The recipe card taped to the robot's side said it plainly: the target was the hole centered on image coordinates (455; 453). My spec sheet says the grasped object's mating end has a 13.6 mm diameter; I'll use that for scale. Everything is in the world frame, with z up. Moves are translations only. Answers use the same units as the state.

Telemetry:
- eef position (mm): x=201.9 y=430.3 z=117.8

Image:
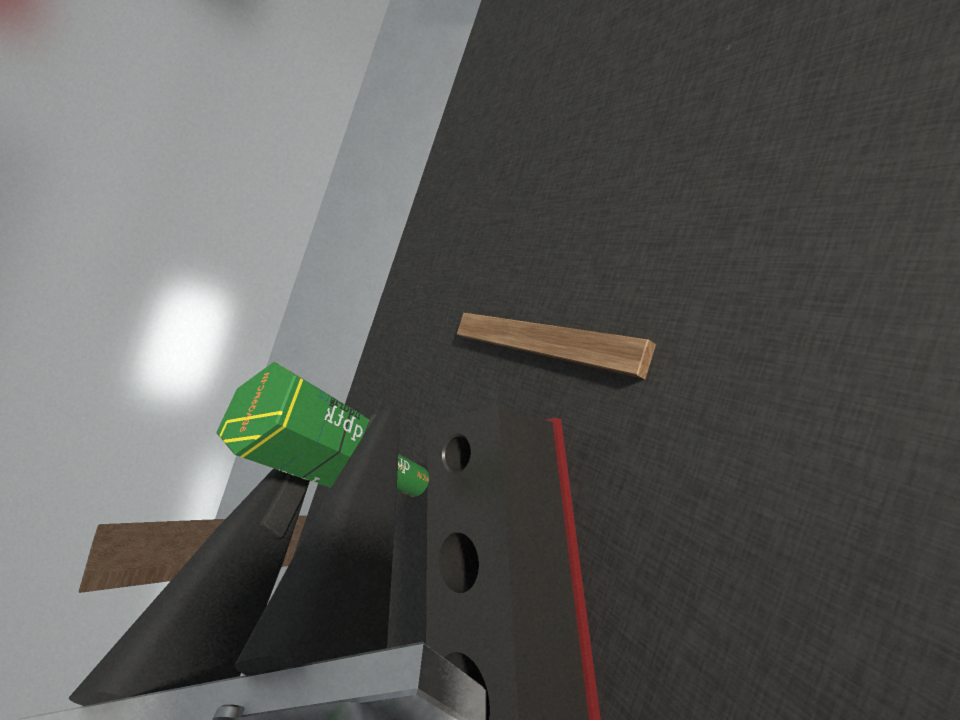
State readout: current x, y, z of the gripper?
x=201.9 y=430.3 z=117.8
